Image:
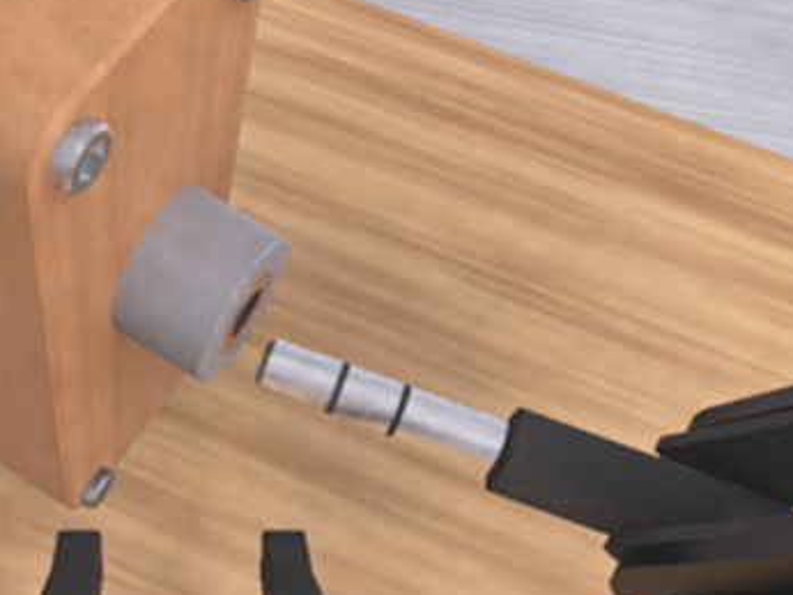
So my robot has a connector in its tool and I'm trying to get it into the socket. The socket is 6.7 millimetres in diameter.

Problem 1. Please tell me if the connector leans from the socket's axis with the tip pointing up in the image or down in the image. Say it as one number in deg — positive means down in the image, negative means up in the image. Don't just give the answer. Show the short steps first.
Tip at (261, 360)
50 mm back along its center line: (669, 509)
If it were straight, that would be at (644, 591)
The difference has a component of 84.3 px up in the image
At about 9.0 px/mm, that's 84.3 / 9.0 = 9.4 mm
Its rear end leans asin(9.4 / 50) = 11° that way, so its tip points down in the image
Answer: 11
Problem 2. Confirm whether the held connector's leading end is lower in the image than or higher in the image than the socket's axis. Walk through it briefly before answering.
Tip at (261, 360), socket at (246, 312)
Gap along the axis ≈ 4.9 mm
Pushed straight in, it lands at (226, 339)
Its miss has a component of 33.2 px down in the image
Scale that way ≈ 8.41 px/mm
Offset = 33.2 / 8.41 = 3.9 mm
Answer: lower
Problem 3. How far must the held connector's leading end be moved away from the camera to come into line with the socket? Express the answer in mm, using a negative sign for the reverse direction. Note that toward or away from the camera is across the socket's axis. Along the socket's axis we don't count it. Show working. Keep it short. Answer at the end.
Tip at (261, 360), socket at (246, 312)
Gap along the axis ≈ 4.9 mm
Pushed straight in, it lands at (226, 339)
Its miss has a component of 3.2 px closer to the camera
Scale that way ≈ 1.64 px/mm
Offset = 3.2 / 1.64 = 2.0 mm
Answer: 2.0
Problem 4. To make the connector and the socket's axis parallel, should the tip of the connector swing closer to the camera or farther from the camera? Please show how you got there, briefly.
If it were straight, the connector would be seen about 81° from end-on
It's seen about 88° from end-on
Its rear end leans 88 - 81 = 7° farther from the camera, so its tip points closer to the camera
Answer: farther
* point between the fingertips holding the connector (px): (664, 525)
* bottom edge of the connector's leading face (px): (254, 378)
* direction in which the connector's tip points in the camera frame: [-0.93, -0.35, 0.07]
